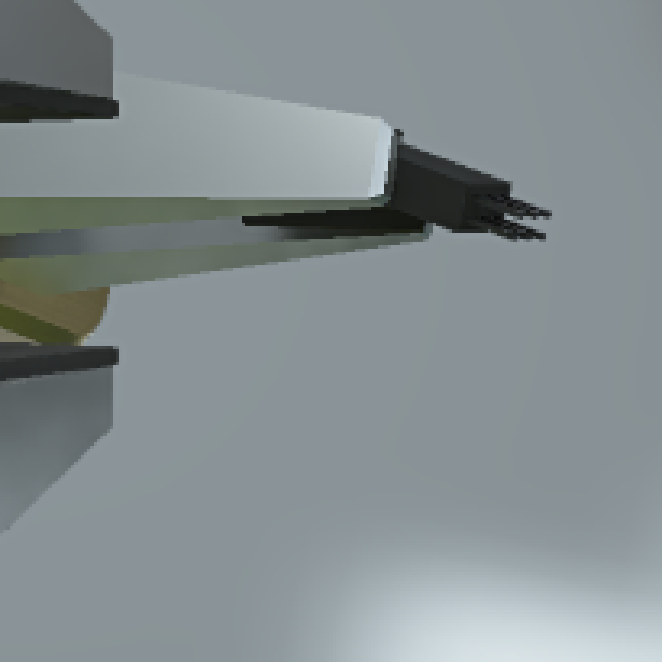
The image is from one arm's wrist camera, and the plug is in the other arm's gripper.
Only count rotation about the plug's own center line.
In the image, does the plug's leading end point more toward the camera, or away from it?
Toward

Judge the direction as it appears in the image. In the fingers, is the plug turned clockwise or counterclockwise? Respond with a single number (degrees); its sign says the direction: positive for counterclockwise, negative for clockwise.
21
